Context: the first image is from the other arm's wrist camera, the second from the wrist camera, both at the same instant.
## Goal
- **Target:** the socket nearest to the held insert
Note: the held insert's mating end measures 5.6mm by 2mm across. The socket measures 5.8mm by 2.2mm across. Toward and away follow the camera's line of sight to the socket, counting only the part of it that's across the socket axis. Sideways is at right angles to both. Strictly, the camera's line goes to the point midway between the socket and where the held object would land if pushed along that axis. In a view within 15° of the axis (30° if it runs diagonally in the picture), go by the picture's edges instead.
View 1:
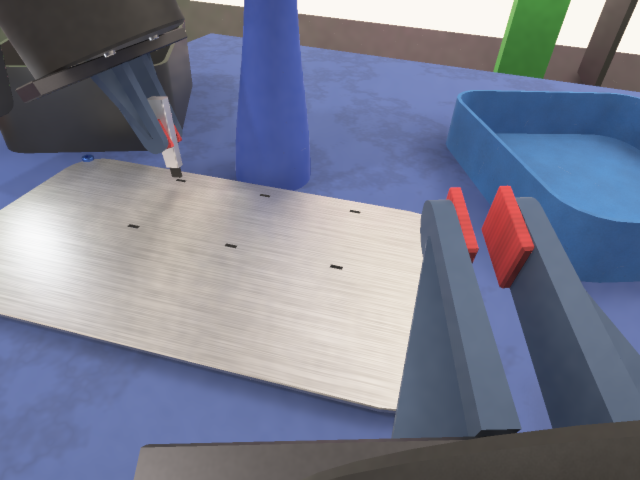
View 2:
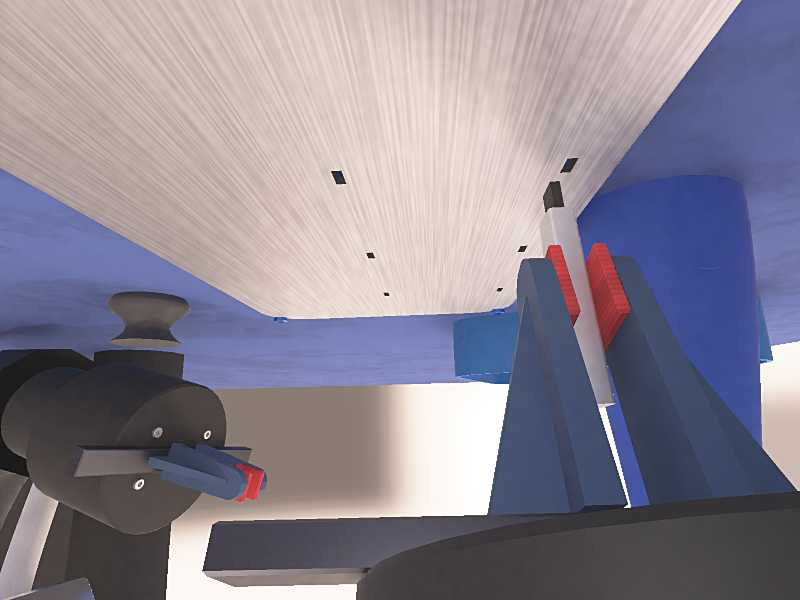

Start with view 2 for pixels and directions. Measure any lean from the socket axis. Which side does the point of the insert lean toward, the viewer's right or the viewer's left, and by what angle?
The viewer's left, 3°
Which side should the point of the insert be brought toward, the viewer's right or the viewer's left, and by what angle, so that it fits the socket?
The viewer's right, 3°
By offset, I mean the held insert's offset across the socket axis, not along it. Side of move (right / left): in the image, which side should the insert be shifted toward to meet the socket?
Right
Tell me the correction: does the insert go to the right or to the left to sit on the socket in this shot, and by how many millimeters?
To the right, 4 millimeters
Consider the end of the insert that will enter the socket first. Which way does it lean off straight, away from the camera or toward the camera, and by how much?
Away from the camera, 6°
